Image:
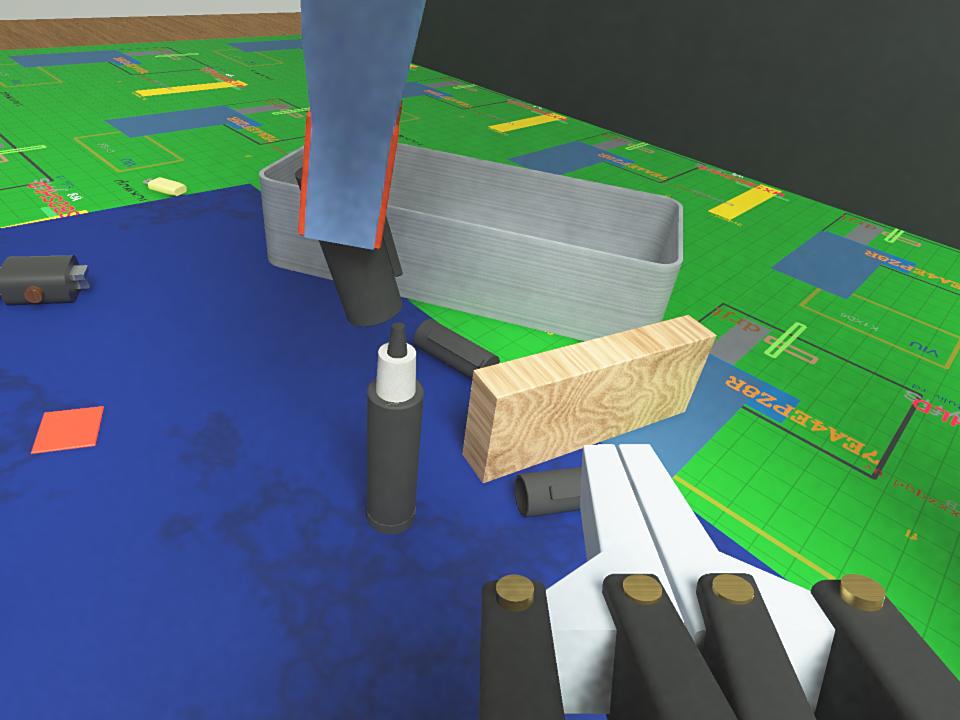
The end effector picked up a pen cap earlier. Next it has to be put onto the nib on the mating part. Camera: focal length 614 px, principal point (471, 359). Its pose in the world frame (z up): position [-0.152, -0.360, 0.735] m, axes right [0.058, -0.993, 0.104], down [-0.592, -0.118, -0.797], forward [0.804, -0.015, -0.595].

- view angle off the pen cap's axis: 61.4 deg

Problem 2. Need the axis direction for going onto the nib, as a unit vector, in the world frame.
[0.00, 0.00, -1.00]

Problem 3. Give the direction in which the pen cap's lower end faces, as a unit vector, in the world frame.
[0.00, -0.29, -0.96]
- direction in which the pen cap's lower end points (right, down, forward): [0.19, 0.79, 0.58]

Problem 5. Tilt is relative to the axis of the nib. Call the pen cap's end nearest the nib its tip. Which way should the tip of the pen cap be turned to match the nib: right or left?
Left

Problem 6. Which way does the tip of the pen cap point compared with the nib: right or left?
Right
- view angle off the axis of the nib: 56.0 deg
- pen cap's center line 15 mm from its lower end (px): (360, 265)

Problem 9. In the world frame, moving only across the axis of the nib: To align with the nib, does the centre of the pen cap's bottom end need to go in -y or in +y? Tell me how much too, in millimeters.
-y, 6.9 mm

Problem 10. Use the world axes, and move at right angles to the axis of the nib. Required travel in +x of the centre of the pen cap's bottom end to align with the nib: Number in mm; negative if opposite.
1.0
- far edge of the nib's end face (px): (398, 322)
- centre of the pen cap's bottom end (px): (375, 311)

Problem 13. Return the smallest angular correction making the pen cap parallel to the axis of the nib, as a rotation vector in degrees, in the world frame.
[17, 0, 0]
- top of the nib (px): (398, 325)
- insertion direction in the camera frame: [-0.10, 0.80, 0.59]
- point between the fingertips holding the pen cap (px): (345, 217)
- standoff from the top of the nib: 4.9 mm
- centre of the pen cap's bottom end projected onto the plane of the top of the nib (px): (374, 324)

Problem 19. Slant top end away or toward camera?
toward
